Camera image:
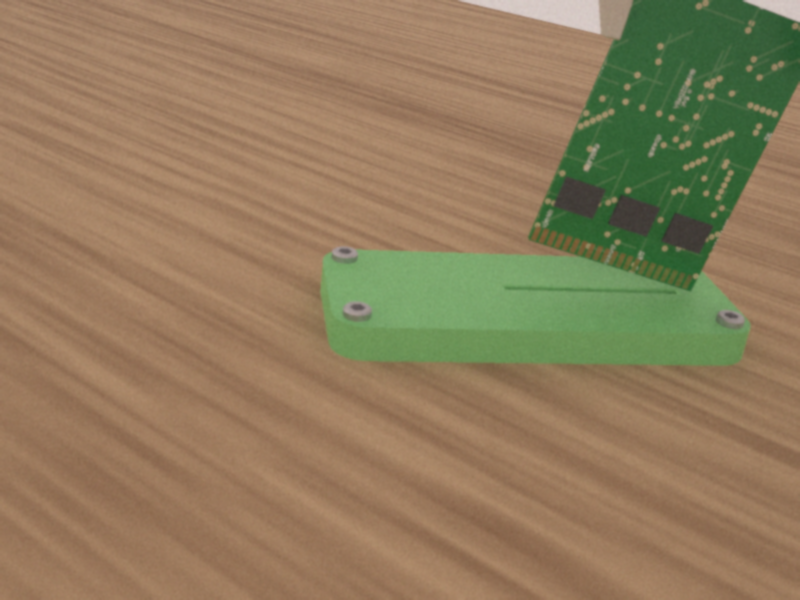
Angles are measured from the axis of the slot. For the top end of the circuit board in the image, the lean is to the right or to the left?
right
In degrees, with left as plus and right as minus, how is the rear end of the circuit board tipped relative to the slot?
-12.9°
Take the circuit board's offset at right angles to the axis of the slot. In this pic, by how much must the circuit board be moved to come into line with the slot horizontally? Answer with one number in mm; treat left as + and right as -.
+3.1 mm
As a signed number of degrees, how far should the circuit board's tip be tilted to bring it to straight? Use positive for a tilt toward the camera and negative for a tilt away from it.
-5.4°
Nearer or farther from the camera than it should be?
farther
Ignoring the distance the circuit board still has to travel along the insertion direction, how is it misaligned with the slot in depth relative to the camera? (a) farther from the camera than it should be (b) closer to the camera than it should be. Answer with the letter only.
a
